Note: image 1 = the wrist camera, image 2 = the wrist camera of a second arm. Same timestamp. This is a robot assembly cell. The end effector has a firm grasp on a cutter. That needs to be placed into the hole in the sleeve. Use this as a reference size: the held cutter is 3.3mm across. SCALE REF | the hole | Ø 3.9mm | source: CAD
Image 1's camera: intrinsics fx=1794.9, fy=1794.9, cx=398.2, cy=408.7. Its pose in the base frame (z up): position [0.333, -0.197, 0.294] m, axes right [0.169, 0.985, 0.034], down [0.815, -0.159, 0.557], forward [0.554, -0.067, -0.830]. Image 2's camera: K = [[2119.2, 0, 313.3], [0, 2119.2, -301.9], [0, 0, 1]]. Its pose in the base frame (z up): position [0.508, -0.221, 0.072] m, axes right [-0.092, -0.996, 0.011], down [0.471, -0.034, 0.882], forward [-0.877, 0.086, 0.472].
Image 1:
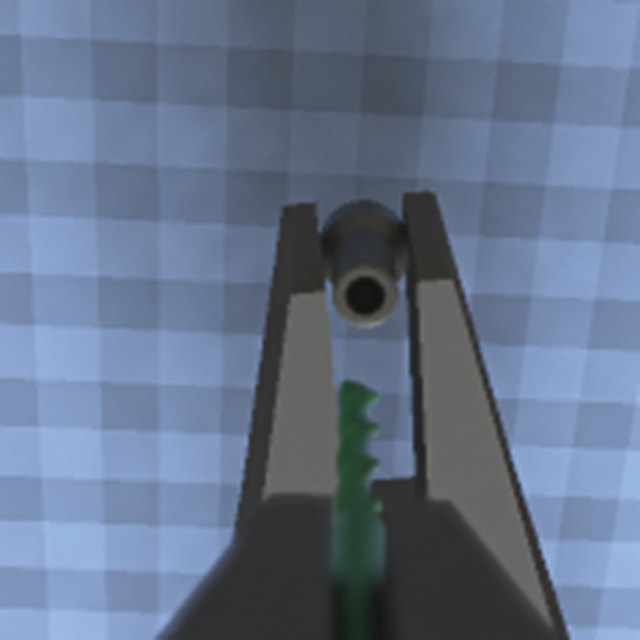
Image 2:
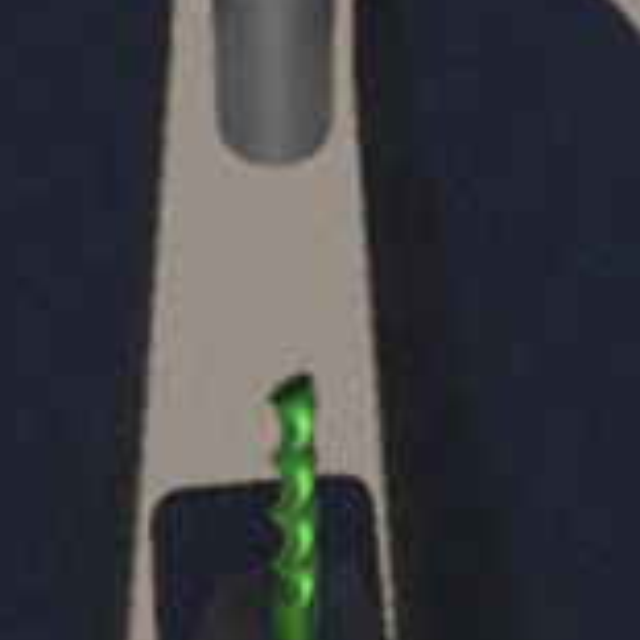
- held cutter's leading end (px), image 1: (358, 392)
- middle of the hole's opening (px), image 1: (365, 296)
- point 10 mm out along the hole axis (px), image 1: (366, 324)
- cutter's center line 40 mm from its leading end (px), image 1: (356, 589)
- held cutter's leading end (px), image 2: (291, 387)
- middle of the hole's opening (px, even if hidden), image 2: (275, 122)
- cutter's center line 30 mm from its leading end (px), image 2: (295, 587)
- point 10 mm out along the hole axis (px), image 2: (276, 224)
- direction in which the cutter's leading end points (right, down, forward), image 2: [0.00, -0.71, -0.70]
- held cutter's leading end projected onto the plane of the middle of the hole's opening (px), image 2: (289, 130)
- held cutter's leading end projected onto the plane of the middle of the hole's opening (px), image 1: (357, 302)
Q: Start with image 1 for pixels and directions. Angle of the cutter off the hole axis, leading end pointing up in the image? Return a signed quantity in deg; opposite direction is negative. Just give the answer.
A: -1
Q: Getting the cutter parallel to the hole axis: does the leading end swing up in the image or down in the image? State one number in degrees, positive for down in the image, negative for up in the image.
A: -1
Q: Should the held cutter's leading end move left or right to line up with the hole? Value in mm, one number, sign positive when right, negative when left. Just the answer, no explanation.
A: 0.7
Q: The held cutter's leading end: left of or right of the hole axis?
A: left
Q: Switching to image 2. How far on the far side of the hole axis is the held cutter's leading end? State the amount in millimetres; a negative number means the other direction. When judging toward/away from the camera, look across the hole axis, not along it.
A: -0.6
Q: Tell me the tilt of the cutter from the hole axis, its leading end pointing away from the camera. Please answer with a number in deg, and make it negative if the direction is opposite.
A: -1
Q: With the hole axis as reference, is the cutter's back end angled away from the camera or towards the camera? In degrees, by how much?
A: away, 1°
